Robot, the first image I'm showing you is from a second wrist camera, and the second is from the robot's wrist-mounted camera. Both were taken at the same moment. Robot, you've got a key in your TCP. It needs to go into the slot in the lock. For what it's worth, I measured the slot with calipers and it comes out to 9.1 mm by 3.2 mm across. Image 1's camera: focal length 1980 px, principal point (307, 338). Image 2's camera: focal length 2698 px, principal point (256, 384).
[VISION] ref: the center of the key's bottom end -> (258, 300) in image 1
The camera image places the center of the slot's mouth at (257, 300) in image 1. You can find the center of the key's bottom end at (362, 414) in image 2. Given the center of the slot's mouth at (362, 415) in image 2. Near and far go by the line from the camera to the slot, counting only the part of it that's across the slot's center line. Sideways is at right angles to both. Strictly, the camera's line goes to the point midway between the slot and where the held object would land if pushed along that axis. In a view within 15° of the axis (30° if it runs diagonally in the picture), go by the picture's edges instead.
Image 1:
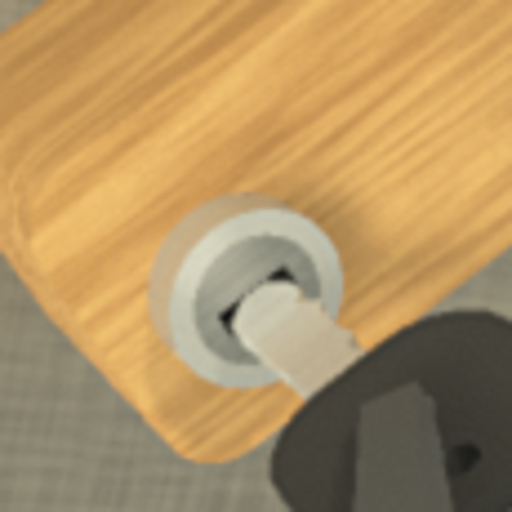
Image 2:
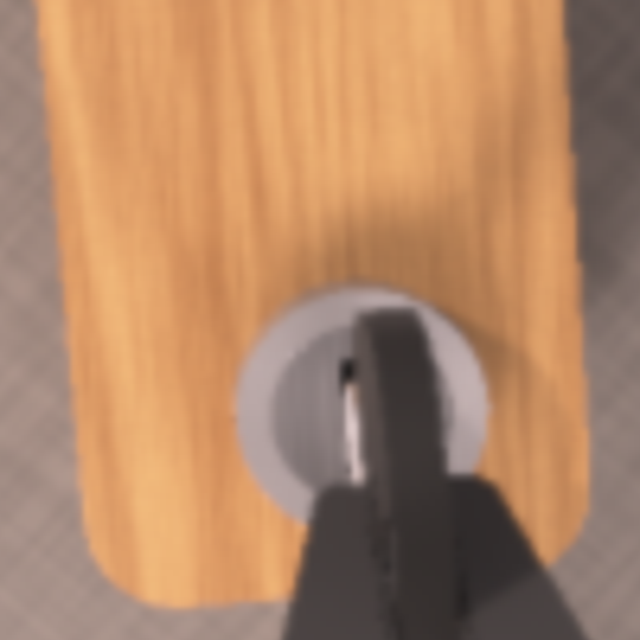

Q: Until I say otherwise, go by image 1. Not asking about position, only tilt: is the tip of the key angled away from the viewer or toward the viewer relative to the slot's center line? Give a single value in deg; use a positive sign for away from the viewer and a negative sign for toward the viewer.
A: 0
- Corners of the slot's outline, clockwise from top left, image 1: (216, 315), (284, 263), (298, 285), (230, 337)
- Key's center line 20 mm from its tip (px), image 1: (344, 372)
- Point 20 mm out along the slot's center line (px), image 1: (343, 370)
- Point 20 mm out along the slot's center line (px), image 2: (382, 467)
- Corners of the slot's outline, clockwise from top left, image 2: (338, 360), (378, 357), (386, 469), (346, 472)
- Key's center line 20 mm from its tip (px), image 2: (384, 466)
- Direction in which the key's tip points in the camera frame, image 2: [-0.04, -0.18, 0.98]
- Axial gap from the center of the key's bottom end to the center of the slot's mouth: 0.2 mm
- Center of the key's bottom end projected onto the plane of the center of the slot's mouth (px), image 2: (362, 414)
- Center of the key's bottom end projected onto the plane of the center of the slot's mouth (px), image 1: (258, 300)
